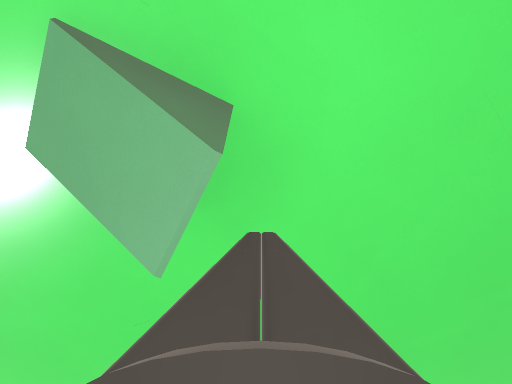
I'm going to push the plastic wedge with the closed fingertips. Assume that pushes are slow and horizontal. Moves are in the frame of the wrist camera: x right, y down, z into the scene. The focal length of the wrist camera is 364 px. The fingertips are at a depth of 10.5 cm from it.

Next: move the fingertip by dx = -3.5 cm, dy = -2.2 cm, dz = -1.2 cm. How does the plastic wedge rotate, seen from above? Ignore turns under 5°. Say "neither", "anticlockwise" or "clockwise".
anticlockwise

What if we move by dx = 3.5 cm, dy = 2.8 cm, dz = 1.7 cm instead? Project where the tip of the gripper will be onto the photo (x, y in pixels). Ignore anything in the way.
[366, 314]

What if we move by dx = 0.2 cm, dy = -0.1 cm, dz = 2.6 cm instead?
[267, 225]
